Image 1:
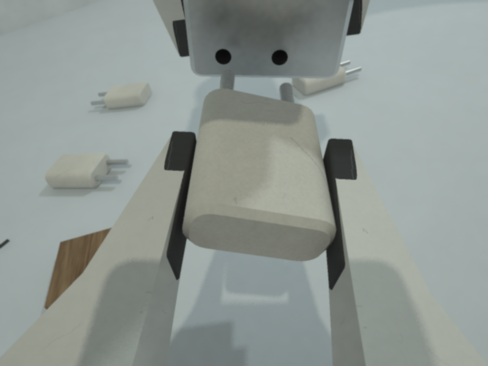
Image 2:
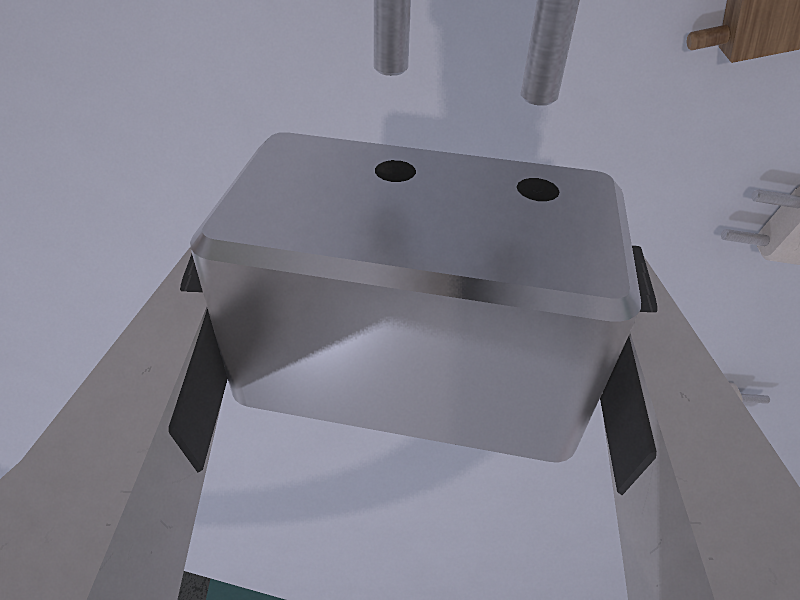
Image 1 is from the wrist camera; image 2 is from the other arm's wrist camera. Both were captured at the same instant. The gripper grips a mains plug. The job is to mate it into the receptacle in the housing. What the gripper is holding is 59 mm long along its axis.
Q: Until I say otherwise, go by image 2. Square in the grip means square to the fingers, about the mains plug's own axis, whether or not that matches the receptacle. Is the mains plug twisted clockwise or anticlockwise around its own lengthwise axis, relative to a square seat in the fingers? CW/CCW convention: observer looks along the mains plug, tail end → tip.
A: Clockwise
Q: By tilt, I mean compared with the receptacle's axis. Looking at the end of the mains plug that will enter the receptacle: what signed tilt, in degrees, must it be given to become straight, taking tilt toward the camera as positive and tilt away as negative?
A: -2°
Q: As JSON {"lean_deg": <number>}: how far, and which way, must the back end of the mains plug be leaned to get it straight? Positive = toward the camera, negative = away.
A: {"lean_deg": 2}
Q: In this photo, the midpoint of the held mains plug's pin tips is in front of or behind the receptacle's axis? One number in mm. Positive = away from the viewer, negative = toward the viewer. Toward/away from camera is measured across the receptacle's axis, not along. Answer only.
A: 2.5
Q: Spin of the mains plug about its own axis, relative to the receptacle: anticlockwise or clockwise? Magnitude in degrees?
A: Clockwise, 13°
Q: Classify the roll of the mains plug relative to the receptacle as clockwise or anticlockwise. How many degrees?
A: Clockwise, 13°
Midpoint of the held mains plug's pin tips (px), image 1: [257, 81]
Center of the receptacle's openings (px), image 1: [251, 57]
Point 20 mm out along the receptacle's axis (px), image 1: [250, 88]
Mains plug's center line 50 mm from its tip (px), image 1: [259, 203]
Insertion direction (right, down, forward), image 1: [0.03, -0.71, 0.70]
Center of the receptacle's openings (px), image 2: [465, 179]
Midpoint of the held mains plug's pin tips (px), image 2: [461, 84]
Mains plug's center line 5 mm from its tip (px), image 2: [466, 41]
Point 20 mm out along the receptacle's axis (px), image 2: [486, 20]
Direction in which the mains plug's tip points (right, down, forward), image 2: [-0.03, 0.74, 0.67]
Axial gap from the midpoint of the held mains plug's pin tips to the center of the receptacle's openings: 11.6 mm
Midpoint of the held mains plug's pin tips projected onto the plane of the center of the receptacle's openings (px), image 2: [452, 168]
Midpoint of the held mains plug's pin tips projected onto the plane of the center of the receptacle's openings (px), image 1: [257, 64]
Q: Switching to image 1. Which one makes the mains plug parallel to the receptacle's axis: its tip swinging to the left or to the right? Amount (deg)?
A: 0°
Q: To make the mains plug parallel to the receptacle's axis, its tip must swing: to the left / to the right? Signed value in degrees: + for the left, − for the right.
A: 0
